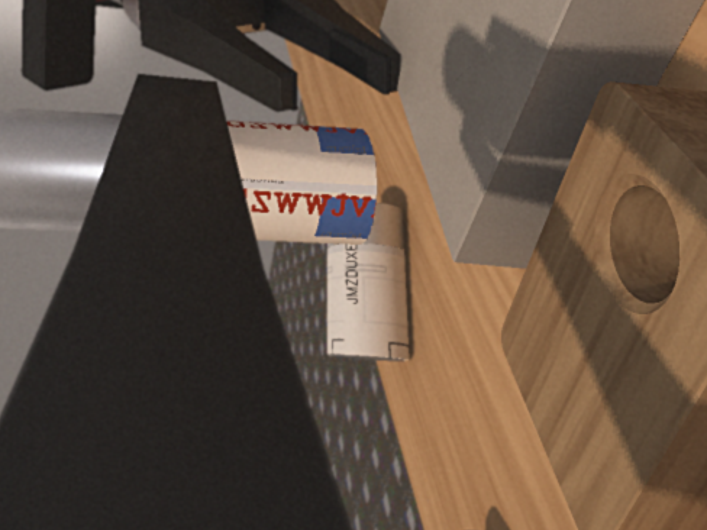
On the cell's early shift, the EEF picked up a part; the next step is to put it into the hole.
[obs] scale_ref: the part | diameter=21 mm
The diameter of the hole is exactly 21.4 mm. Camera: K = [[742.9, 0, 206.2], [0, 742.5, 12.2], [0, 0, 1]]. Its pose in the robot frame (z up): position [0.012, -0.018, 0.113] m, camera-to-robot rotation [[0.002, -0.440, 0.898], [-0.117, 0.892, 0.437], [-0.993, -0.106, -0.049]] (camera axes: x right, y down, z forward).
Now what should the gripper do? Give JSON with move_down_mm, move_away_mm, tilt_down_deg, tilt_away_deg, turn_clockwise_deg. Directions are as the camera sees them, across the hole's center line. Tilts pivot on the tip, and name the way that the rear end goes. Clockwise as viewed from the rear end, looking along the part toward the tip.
{"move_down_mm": 5.6, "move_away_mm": 1.5, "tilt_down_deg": -2, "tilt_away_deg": 1, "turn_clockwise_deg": 0}
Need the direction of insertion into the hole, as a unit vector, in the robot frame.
[0.00, 0.00, -1.00]
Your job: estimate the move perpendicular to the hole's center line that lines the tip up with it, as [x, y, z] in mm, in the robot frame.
[-2.3, 5.3, 0.0]
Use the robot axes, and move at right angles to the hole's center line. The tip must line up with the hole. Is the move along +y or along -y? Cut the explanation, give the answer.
+y
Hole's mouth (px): (633, 242)
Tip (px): (360, 185)
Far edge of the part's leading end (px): (345, 185)
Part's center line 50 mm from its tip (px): (88, 171)
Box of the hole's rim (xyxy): [600, 184, 671, 302]
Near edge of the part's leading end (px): (378, 186)
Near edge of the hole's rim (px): (671, 246)
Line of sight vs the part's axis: 73°
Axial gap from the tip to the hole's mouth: 53.1 mm
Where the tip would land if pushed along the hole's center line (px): (637, 212)
